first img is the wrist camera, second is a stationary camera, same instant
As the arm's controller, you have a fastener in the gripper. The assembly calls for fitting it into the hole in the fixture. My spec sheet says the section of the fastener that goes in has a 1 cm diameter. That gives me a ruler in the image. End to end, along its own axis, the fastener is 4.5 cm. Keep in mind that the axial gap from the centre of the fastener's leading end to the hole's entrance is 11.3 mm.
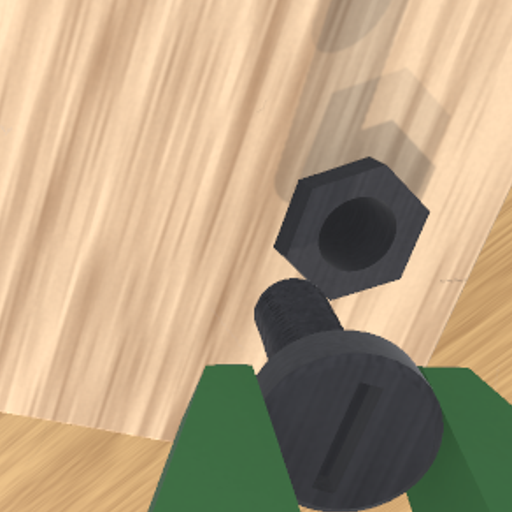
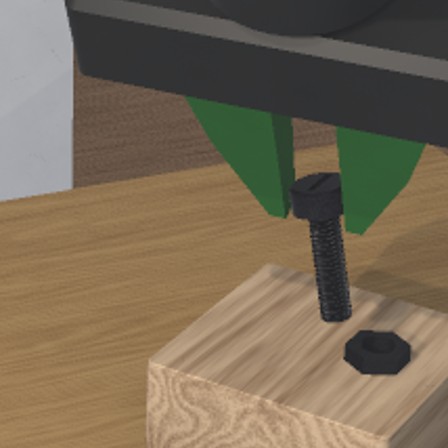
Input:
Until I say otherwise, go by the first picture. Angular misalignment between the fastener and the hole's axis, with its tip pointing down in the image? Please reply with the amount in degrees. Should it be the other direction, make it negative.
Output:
1
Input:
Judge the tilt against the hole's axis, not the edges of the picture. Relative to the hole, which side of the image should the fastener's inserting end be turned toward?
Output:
Left
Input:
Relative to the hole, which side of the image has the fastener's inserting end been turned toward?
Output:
Right
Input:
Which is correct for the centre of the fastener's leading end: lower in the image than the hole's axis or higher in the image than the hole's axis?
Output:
Lower
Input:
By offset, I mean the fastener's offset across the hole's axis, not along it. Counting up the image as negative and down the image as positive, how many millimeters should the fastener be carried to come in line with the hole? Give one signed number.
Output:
-8.0 mm
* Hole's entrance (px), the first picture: [357, 234]
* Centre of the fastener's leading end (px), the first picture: [290, 309]
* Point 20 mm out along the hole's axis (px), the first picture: [418, 275]
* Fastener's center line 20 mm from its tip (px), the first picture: [311, 358]
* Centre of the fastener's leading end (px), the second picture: [336, 316]
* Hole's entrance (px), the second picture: [378, 344]
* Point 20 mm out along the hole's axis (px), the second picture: [384, 288]
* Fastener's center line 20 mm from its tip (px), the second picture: [329, 257]
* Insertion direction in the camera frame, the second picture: [-0.02, 0.85, 0.53]
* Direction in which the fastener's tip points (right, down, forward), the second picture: [0.17, 0.88, 0.45]
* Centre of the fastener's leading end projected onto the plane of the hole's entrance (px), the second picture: [333, 348]
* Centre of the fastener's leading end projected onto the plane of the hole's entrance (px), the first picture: [264, 285]
